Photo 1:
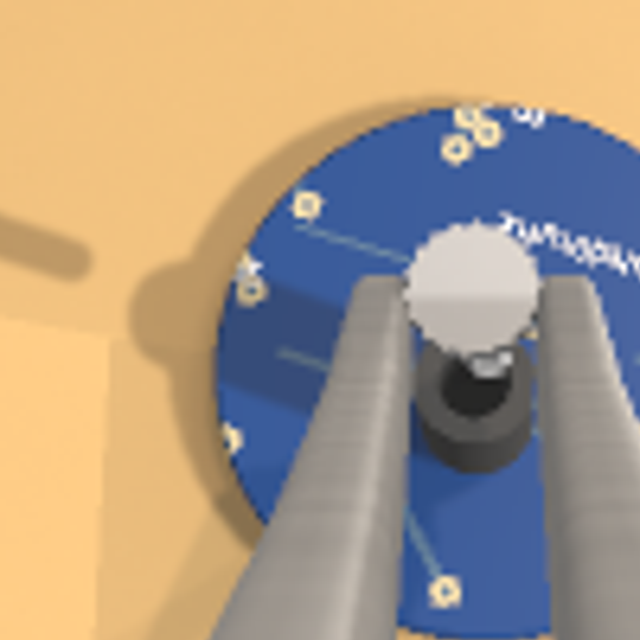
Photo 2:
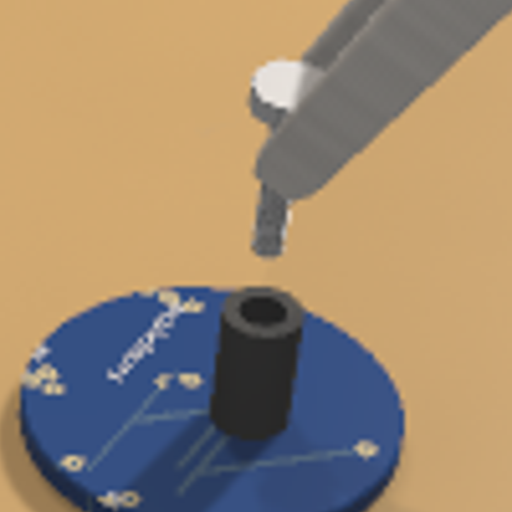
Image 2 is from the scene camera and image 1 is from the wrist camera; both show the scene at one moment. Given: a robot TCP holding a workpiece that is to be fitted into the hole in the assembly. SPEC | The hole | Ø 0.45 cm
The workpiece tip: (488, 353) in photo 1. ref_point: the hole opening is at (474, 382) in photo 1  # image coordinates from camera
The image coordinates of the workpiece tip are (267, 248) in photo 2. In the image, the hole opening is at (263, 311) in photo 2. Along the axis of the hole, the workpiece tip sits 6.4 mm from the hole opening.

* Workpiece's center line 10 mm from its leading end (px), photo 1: (480, 320)
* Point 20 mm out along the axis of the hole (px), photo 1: (469, 311)
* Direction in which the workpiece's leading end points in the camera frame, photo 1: [0.05, 0.24, 0.97]
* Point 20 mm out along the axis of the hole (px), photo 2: (287, 132)
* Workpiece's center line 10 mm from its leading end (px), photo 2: (280, 161)
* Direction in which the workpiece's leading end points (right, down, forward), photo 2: [-0.06, 0.70, 0.71]
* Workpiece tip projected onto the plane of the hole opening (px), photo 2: (259, 304)
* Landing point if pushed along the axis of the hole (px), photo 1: (489, 374)
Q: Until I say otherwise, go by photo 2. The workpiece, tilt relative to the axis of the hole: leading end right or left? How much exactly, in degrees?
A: Left, 1 degree
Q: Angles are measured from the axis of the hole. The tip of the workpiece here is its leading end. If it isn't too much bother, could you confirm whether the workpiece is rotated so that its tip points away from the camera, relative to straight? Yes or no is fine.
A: Yes
